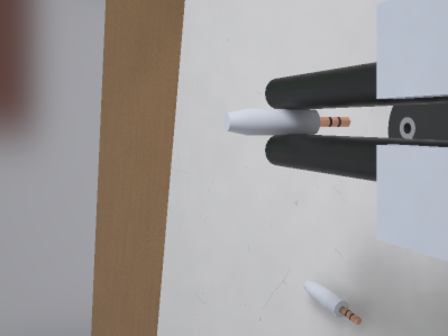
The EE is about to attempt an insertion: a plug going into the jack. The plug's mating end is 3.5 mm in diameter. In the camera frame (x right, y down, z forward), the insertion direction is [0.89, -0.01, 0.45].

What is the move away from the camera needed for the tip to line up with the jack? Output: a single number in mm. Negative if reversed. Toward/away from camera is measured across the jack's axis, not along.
2.6
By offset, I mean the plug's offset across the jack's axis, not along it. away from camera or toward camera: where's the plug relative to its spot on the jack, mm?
toward camera, 2.6 mm
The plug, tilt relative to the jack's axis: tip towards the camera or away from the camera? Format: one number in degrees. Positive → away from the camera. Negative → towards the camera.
0.0
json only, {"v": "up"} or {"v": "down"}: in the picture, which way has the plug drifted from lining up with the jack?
{"v": "up"}
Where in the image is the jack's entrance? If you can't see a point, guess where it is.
(407, 128)
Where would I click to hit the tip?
(348, 121)
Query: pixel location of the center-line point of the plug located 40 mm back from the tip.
(241, 122)
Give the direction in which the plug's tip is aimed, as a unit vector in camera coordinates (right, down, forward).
[0.89, -0.01, 0.45]
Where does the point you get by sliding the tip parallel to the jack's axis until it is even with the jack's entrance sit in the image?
(412, 121)
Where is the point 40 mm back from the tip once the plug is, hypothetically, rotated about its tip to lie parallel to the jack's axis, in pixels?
(241, 122)
